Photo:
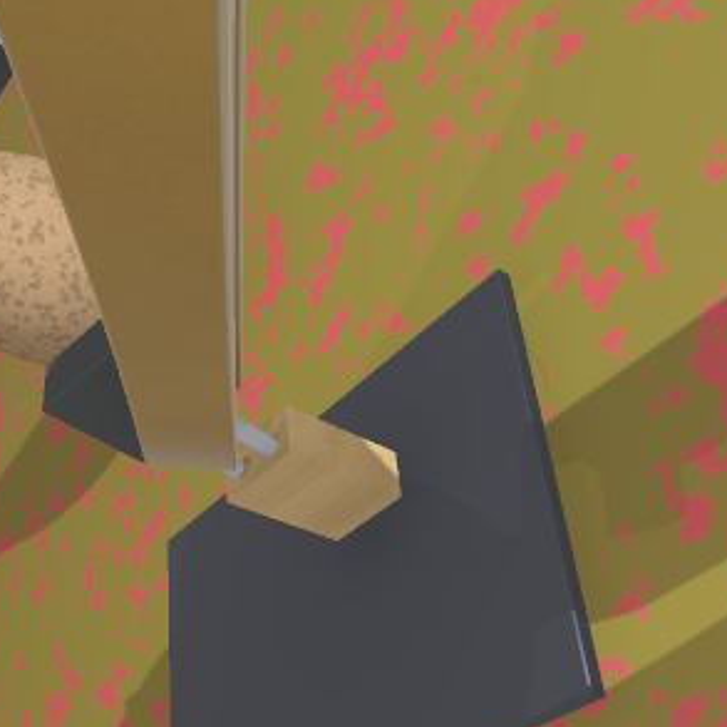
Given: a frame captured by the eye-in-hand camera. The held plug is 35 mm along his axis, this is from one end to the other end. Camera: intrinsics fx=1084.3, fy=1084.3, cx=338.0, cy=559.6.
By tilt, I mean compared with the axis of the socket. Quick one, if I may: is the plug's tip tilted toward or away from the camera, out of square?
Away
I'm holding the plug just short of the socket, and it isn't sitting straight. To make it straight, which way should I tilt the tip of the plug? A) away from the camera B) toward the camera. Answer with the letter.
B
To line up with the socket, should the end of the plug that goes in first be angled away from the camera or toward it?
toward
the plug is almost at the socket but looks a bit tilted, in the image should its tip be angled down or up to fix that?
its tip should be angled up.
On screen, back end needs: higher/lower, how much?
Lower, 7°
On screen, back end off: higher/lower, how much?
Higher, 7°
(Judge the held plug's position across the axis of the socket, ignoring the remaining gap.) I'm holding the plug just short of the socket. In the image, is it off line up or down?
down
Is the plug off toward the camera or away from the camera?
toward the camera
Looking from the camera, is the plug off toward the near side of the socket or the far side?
Near side
